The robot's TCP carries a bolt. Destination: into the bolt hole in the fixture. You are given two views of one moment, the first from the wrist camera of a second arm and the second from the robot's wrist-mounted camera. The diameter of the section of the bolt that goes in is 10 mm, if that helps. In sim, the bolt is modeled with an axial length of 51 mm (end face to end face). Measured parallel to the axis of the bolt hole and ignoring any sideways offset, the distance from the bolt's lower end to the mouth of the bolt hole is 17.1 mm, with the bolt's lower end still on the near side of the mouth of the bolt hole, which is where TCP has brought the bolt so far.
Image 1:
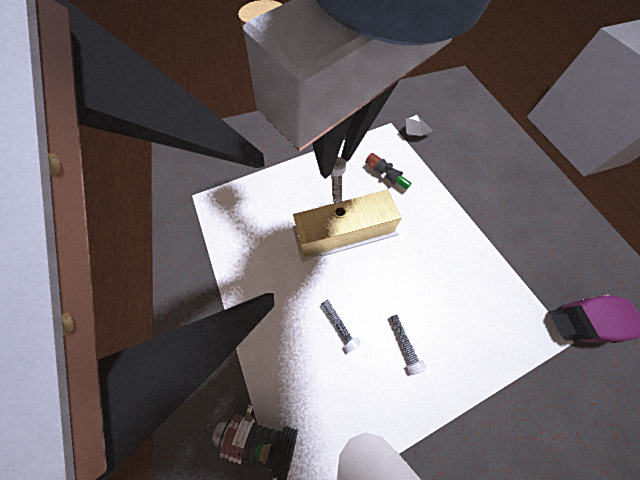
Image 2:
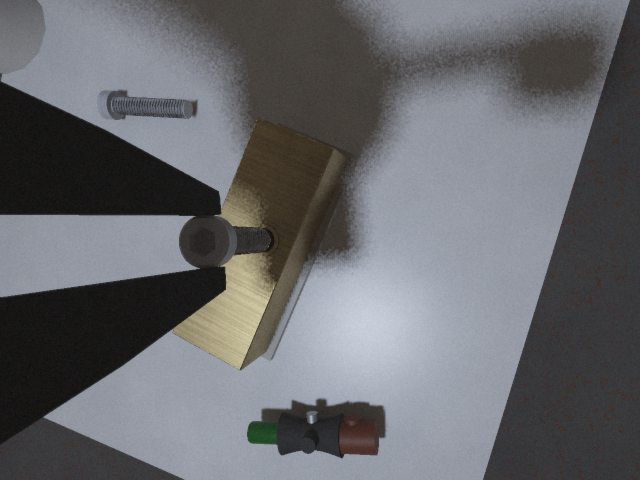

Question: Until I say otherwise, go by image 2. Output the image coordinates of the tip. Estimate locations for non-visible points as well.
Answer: [258, 240]
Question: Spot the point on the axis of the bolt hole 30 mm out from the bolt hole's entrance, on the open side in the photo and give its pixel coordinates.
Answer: [233, 242]
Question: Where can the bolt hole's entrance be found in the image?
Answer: [263, 240]
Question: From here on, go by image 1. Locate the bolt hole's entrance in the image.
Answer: [340, 211]
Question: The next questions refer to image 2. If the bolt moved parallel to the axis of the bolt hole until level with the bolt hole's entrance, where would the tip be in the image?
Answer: [273, 239]
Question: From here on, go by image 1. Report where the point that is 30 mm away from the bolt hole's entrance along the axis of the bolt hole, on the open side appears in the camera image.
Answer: [341, 195]
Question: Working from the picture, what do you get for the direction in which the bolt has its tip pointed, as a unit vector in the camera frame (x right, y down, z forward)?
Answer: [0.07, 0.47, 0.88]
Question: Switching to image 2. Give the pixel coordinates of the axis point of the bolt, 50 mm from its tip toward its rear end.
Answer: [203, 241]
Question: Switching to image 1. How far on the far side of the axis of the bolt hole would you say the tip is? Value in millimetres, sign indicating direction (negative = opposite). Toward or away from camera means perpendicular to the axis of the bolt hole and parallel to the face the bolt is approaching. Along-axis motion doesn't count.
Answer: 3.1
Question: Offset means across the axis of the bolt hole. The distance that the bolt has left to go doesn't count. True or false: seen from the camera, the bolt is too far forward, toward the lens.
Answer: False
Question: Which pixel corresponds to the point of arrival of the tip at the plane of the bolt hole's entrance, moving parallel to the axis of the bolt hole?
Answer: [336, 208]
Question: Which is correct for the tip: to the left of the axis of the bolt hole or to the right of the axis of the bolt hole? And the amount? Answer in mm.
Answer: left, 3.8 mm
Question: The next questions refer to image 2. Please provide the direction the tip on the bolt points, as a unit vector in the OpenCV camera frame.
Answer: [0.18, -0.01, 0.98]
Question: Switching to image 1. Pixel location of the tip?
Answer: [337, 199]
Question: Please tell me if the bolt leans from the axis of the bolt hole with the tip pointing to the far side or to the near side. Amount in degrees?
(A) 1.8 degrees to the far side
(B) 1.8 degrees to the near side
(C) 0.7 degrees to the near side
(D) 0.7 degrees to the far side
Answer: B
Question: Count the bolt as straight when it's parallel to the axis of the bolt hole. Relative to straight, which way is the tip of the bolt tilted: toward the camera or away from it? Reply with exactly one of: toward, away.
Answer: toward
